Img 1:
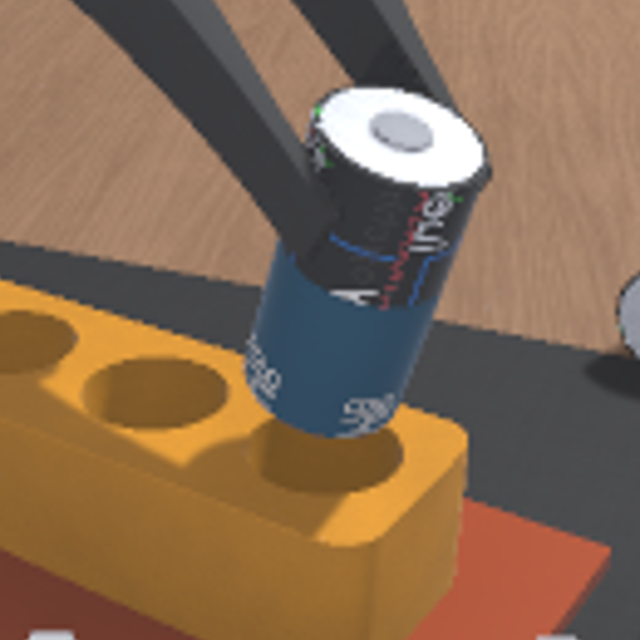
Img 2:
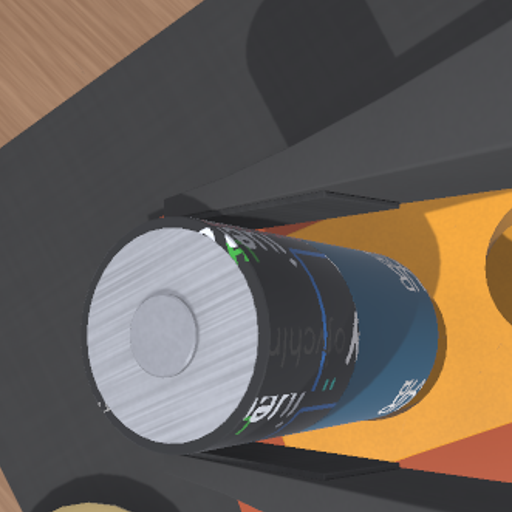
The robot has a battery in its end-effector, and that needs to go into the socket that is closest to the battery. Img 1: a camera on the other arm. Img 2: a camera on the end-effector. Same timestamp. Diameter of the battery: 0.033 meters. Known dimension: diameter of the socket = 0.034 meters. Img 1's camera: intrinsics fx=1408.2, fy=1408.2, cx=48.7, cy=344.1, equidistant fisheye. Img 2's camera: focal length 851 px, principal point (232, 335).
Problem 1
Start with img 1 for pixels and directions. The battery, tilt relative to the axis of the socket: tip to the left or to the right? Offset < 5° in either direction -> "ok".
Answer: Left
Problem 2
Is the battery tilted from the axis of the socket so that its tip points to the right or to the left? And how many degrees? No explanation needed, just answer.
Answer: 12.6° left
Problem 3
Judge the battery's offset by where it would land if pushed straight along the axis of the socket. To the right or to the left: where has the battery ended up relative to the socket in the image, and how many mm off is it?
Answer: To the left, 1 mm
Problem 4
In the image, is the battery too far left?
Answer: Yes
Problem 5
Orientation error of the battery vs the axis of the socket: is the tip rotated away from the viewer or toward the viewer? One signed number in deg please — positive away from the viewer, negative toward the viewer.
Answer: 13.5
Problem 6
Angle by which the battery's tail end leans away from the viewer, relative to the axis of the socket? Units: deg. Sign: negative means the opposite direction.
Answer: -13.5
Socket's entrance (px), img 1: (324, 450)
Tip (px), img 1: (321, 380)
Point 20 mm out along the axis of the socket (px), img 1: (327, 366)
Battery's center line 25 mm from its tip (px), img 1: (352, 287)
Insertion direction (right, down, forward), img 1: [0.06, 0.89, 0.46]
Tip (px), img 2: (358, 335)
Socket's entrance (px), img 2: (366, 342)
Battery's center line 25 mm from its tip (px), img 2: (295, 335)
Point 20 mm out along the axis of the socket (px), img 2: (354, 340)
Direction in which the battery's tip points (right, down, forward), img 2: [0.56, 0.00, 0.83]
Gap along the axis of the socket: 17 mm
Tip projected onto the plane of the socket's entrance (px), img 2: (368, 337)
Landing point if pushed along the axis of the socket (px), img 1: (319, 450)
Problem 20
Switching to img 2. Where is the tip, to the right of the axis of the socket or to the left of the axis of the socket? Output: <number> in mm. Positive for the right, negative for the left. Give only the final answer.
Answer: 0
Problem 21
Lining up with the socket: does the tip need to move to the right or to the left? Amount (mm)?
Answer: 0 mm
